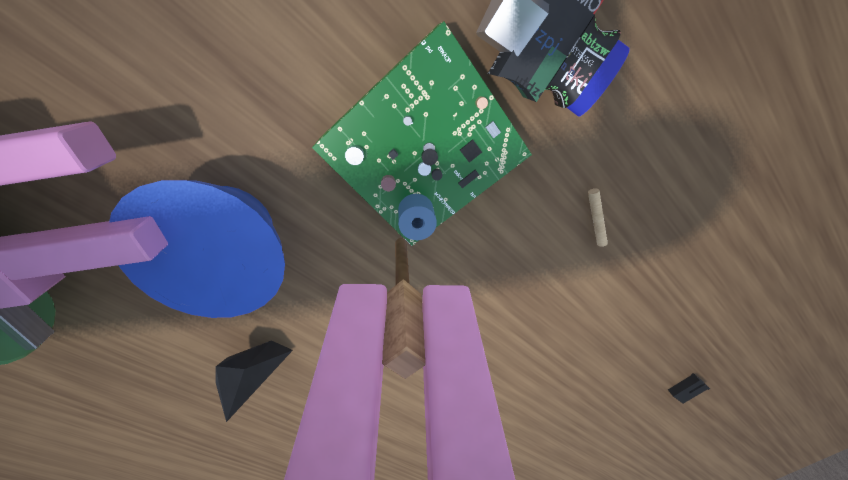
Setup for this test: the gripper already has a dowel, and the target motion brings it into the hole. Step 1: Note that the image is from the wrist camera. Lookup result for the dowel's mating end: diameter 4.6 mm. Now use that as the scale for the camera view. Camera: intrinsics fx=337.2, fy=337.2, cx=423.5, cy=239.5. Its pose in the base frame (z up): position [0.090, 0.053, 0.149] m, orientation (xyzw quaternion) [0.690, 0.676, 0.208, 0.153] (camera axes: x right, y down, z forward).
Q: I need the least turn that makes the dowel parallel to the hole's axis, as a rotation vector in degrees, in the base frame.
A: [0, 0, 0]
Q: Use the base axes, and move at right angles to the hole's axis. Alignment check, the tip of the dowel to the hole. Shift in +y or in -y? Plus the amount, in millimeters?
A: 7.8 mm +y
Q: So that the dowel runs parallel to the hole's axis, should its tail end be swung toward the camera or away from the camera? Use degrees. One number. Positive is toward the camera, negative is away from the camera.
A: 0
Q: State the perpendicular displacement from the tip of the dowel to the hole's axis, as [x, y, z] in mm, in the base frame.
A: [0.1, 7.8, 0.0]
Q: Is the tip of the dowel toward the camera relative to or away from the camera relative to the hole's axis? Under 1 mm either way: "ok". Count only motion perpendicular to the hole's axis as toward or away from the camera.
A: ok
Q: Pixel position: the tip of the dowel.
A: [400, 239]
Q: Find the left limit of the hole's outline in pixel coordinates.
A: [411, 224]
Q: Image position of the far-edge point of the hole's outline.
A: [418, 229]
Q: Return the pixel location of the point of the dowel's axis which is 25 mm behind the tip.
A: [402, 276]
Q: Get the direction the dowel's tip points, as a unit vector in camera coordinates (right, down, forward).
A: [-0.08, -0.49, 0.87]
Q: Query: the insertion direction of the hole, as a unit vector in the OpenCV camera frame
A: [-0.08, -0.49, 0.87]
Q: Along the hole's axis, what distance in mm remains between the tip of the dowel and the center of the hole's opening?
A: 14.1 mm
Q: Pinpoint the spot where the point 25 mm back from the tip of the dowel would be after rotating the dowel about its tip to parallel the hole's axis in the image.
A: [402, 276]
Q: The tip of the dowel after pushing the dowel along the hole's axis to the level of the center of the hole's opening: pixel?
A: [400, 224]
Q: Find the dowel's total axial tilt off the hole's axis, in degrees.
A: 0
